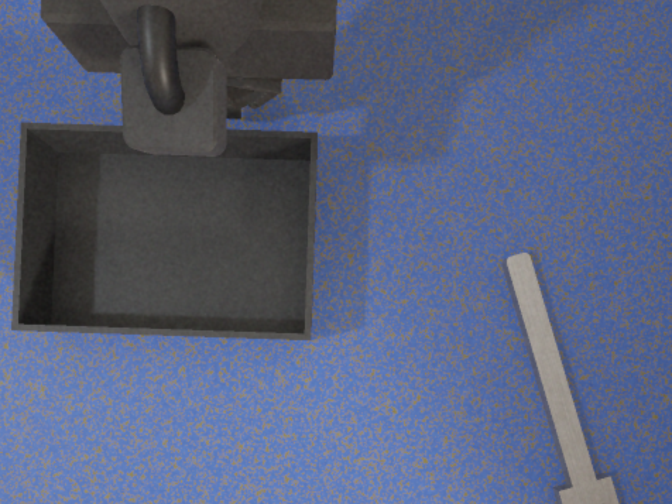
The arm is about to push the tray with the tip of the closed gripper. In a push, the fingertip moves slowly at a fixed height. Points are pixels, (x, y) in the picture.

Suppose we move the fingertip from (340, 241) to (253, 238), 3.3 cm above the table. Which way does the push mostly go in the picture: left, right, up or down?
left

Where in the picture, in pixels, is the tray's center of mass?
(177, 239)

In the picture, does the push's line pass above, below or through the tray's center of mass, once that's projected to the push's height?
Through it

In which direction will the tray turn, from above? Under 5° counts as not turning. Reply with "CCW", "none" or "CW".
none
